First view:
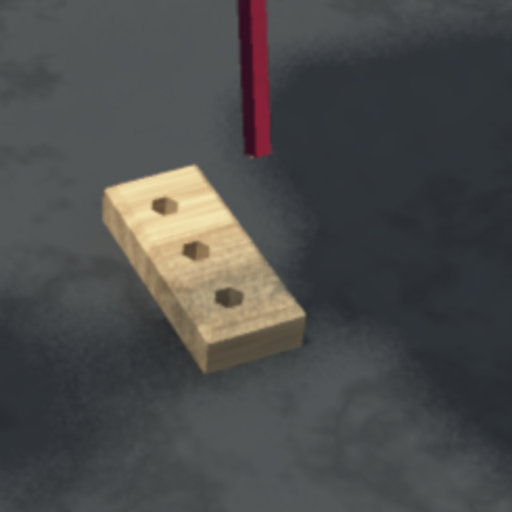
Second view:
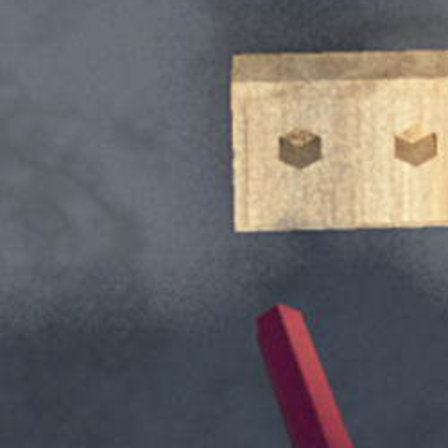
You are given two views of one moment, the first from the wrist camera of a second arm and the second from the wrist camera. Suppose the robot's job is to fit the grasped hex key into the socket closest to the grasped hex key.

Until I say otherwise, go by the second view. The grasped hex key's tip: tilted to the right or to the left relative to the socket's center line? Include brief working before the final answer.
Tip at (277, 325)
10 mm back along its center line: (297, 380)
If it were straight, that would be at (277, 387)
The difference has a component of 19.8 px to the right
At about 10.62 px/mm, that's 19.8 / 10.62 = 1.9 mm
Its rear end leans asin(1.9 / 10) = 11° that way, so its tip points to the left
Answer: left
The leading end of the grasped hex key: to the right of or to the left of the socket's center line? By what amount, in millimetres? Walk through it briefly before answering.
Tip at (277, 325), socket at (299, 148)
Gap along the axis ≈ 35.1 mm
Pushed straight in, it lands at (276, 154)
Its miss has a component of 23.6 px to the left
Scale that way ≈ 8.33 px/mm
Offset = 23.6 / 8.33 = 2.8 mm
Answer: left, 2.8 mm
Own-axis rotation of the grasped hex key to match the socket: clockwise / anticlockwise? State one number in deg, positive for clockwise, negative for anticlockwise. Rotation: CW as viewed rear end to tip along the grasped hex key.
0
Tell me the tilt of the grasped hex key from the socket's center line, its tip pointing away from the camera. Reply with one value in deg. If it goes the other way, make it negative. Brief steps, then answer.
Tip at (277, 325)
10 mm back along its center line: (297, 380)
If it were straight, that would be at (277, 387)
The difference has a component of 4.2 px nearer to the camera
At about 9.12 px/mm, that's 4.2 / 9.12 = 0.5 mm
Its rear end leans asin(0.5 / 10) = 3° that way, so its tip points further from the camera
Answer: 3
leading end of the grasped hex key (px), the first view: (257, 151)
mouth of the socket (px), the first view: (228, 297)
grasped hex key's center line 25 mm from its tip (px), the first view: (252, 10)
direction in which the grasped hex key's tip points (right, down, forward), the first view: [0.10, 0.74, 0.67]
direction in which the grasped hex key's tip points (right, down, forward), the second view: [-0.23, -0.23, 0.94]
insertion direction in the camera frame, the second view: [-0.05, -0.28, 0.96]
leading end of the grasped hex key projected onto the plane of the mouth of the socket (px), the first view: (239, 306)
